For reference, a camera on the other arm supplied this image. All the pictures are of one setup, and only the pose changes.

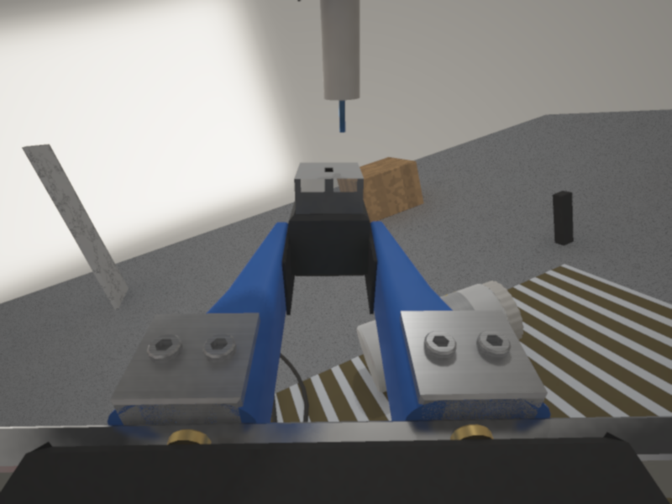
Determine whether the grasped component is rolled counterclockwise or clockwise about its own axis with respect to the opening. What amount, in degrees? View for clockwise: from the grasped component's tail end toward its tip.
clockwise, 2°
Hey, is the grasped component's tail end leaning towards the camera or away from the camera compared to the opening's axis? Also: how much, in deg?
towards, 4°
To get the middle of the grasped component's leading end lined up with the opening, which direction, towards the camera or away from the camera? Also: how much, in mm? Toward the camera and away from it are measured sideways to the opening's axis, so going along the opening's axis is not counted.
towards, 0.2 mm
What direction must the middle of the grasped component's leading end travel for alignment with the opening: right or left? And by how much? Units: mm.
left, 3.3 mm
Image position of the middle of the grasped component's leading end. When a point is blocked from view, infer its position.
[342, 130]
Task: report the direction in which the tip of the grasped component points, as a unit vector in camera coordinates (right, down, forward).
[0.03, 0.88, 0.47]

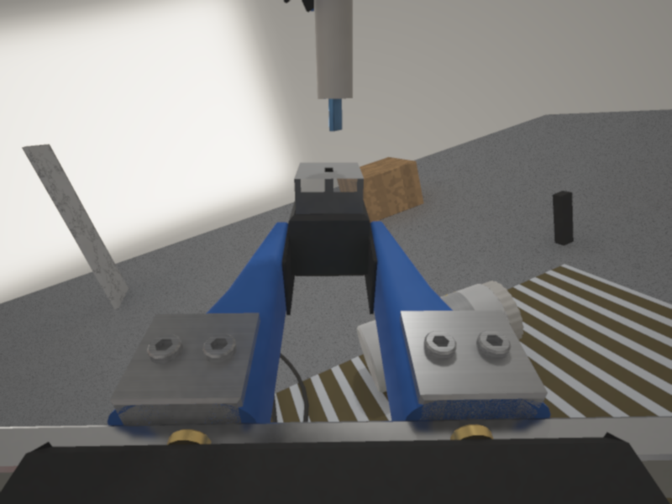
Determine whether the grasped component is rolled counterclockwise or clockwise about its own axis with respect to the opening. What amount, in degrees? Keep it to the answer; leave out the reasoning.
clockwise, 25°
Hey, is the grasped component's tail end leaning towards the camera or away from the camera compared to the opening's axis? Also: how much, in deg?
away, 2°
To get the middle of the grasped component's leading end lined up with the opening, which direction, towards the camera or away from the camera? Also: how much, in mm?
towards, 2.7 mm
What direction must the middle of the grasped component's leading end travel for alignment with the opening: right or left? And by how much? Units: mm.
left, 1.7 mm
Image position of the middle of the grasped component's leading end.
[335, 130]
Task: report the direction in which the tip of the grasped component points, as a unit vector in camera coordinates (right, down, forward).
[0.02, 0.93, 0.37]

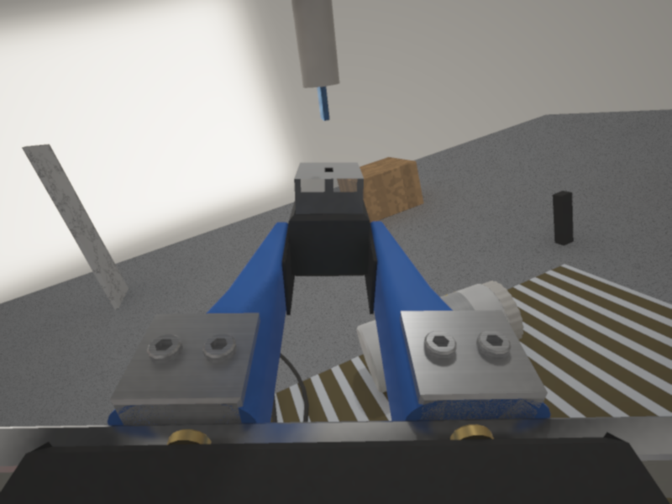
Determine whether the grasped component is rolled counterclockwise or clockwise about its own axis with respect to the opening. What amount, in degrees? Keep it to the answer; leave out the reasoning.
counterclockwise, 10°
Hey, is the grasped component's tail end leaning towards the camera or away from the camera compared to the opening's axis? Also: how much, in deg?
towards, 3°
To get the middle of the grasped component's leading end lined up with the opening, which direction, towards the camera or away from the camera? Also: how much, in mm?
away, 1.4 mm
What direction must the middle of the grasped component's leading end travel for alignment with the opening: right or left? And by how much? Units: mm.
right, 0.7 mm
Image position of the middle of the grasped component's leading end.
[325, 119]
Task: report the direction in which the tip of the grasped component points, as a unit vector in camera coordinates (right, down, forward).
[0.11, 0.88, 0.45]

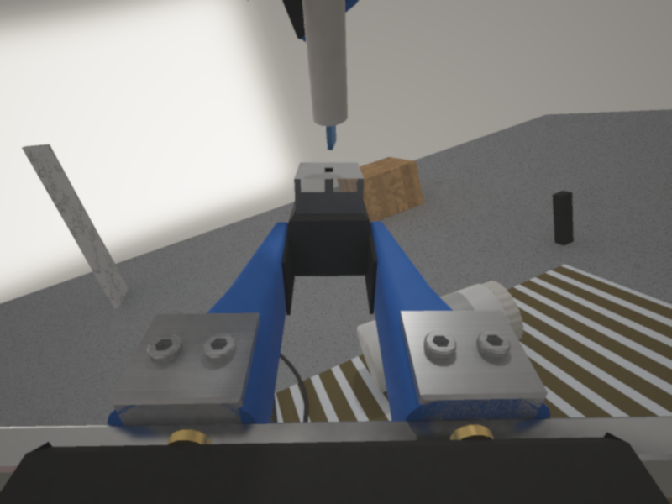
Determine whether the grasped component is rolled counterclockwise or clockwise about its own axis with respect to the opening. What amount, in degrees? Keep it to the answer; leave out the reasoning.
clockwise, 13°
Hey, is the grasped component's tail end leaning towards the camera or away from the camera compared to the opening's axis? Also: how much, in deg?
towards, 20°
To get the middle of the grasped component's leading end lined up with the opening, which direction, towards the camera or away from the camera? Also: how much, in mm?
towards, 3.3 mm
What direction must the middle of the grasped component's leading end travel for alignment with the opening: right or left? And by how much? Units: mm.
left, 0.8 mm
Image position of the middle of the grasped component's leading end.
[331, 145]
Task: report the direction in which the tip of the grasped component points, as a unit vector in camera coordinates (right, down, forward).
[0.04, 0.72, 0.69]

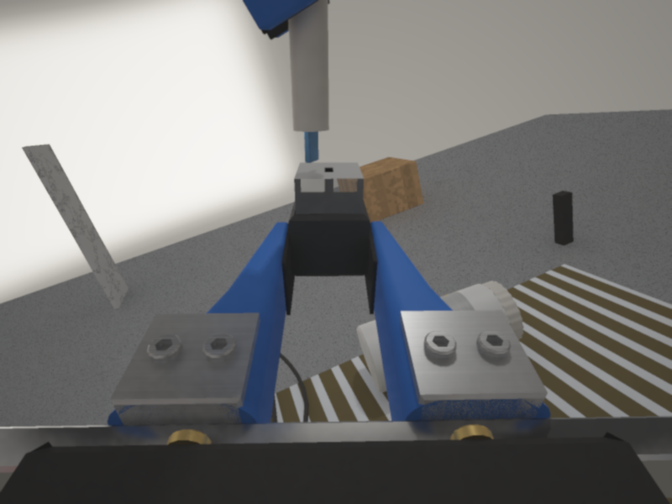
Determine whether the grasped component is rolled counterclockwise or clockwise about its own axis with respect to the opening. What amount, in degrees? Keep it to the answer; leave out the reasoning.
clockwise, 23°
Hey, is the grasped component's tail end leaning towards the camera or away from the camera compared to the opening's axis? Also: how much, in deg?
away, 1°
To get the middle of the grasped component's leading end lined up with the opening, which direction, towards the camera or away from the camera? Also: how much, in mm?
away, 1.0 mm
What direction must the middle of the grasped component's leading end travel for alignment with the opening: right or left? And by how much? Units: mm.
right, 4.0 mm
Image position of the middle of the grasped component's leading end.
[312, 161]
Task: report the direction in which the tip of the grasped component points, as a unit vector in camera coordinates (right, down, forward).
[0.00, 0.92, 0.38]

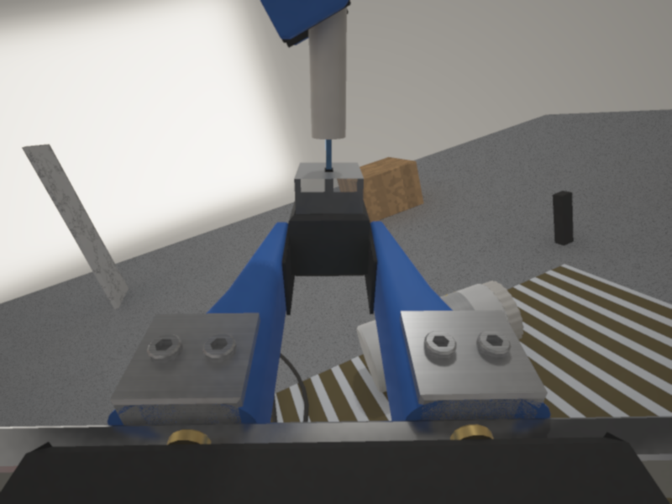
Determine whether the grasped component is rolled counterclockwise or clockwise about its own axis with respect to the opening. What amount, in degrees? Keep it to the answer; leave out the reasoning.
0°
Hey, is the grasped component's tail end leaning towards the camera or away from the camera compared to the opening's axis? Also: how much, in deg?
0°
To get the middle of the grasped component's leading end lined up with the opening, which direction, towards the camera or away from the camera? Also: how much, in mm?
0.0 mm
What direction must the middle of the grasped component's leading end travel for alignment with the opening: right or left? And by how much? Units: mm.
0.0 mm
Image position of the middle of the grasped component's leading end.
[328, 167]
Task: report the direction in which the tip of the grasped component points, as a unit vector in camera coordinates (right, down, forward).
[0.00, 0.92, 0.40]

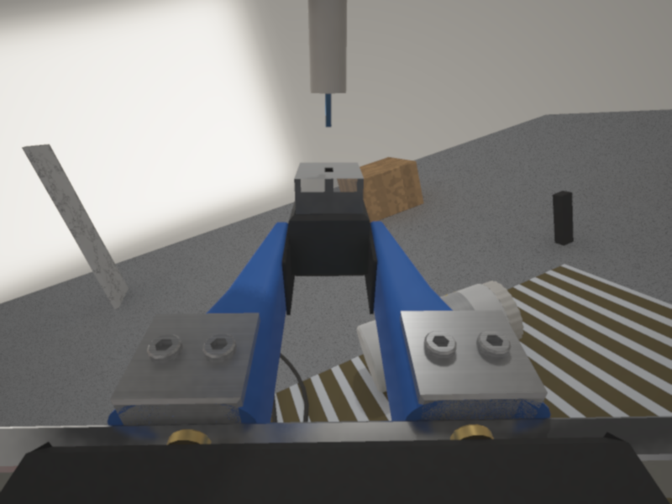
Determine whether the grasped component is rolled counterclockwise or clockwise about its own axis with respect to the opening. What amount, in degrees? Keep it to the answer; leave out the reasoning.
0°
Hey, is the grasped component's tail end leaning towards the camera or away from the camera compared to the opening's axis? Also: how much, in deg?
0°
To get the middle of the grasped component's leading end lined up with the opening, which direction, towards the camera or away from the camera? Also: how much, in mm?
away, 0.3 mm
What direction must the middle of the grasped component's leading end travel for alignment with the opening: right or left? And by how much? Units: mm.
0.0 mm
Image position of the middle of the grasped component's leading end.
[328, 126]
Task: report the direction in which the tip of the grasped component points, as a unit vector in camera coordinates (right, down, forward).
[0.00, 0.92, 0.40]

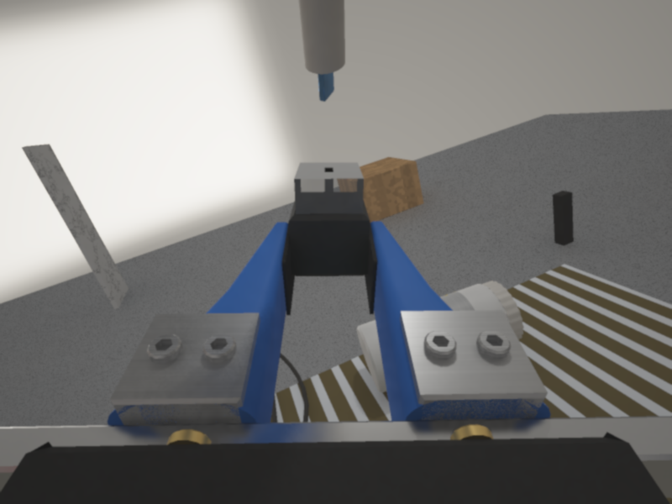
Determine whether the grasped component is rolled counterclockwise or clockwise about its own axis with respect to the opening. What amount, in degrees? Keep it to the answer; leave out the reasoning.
clockwise, 25°
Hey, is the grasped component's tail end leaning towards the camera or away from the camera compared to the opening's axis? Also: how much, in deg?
towards, 28°
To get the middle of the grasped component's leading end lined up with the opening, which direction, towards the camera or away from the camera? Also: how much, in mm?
away, 2.3 mm
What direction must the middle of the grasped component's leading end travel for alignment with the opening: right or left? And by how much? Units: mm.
right, 0.3 mm
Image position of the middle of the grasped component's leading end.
[327, 95]
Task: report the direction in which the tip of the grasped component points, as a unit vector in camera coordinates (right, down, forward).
[0.03, 0.61, 0.79]
